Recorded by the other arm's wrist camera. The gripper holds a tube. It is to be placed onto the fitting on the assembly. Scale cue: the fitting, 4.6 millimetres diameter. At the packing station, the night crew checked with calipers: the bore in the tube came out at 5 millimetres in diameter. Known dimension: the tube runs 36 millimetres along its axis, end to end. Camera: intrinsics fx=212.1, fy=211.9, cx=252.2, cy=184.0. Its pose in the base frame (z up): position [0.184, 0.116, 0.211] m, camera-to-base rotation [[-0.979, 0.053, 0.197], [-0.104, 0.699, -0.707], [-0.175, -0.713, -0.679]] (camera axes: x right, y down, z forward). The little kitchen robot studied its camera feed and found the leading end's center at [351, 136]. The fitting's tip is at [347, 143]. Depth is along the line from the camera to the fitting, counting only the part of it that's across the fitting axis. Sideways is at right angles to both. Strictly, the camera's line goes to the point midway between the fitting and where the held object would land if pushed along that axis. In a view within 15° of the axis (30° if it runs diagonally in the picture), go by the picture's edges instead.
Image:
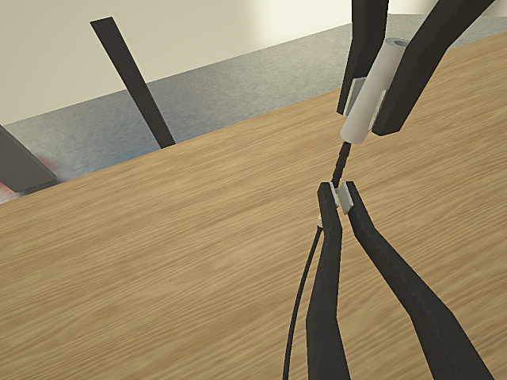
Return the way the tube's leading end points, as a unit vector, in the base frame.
[0.25, -0.12, -0.96]
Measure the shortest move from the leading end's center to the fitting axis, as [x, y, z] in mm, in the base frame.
[-0.2, -3.1, -0.1]
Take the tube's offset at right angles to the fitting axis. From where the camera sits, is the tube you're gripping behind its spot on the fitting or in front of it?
In front
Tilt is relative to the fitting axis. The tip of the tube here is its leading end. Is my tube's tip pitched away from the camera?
Yes.
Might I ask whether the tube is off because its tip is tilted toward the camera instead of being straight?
No
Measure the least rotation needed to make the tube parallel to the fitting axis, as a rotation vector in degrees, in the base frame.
[9, 6, 1]
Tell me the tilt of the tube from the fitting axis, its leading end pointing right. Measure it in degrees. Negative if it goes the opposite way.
-9
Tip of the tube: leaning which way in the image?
Left
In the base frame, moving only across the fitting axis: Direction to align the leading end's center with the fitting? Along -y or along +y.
-y
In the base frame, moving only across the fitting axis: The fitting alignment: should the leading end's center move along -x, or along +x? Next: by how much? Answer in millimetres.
-x, 0.2 mm
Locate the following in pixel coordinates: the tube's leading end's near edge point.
[349, 143]
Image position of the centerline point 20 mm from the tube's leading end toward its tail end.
[375, 93]
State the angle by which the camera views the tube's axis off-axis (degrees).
57°
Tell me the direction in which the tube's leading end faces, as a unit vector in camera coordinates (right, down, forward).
[-0.06, 0.62, 0.79]
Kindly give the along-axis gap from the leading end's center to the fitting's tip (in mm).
5.3 mm
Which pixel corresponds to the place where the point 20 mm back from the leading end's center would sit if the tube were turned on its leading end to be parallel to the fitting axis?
[367, 89]
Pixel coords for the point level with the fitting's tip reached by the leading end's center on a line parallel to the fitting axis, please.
[348, 146]
